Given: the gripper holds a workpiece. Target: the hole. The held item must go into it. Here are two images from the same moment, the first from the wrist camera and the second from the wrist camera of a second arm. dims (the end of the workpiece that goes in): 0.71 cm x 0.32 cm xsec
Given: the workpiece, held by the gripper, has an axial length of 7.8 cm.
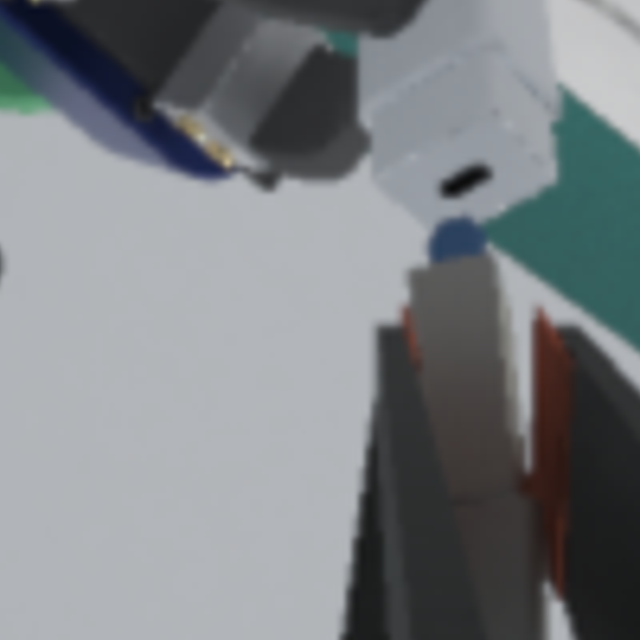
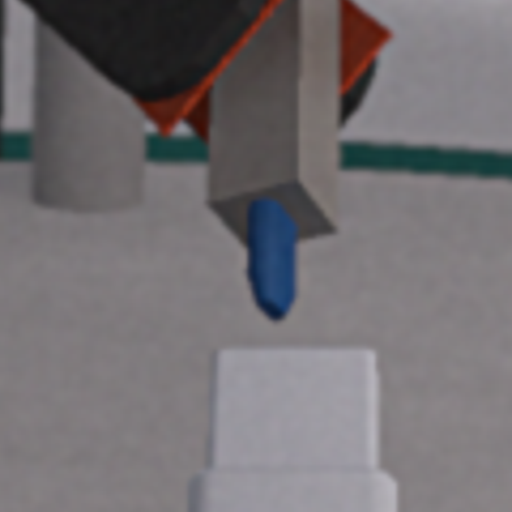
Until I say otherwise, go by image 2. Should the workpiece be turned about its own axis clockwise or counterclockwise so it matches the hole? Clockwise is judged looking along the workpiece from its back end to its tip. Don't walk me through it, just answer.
counterclockwise

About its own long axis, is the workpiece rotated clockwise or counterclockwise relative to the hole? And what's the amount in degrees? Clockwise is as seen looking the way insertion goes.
clockwise, 23 degrees

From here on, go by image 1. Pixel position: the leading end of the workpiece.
(455, 222)

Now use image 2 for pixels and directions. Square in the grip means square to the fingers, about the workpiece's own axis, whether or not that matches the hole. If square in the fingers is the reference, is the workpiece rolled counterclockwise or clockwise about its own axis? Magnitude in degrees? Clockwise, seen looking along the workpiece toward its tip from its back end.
counterclockwise, 16 degrees

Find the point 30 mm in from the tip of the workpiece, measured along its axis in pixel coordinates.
(277, 71)

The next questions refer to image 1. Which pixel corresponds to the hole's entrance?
(464, 181)

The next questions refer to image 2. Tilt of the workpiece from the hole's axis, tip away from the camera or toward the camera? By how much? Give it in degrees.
0 degrees

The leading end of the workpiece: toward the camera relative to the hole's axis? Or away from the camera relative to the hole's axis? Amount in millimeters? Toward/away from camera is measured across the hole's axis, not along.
toward, 0.1 mm

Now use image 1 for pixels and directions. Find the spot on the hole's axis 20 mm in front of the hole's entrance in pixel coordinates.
(473, 301)

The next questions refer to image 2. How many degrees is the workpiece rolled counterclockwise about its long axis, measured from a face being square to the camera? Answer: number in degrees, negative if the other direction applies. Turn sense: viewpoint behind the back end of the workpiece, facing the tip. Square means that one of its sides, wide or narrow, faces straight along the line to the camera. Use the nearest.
-26

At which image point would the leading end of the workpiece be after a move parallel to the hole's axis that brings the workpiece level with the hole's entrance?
(269, 394)

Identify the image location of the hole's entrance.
(295, 394)

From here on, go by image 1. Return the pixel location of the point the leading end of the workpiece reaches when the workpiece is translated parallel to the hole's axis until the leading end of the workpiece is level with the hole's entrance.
(451, 170)

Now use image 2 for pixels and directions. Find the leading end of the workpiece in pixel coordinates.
(271, 310)

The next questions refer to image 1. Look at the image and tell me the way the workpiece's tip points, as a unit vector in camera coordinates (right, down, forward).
[0.00, -0.76, 0.64]
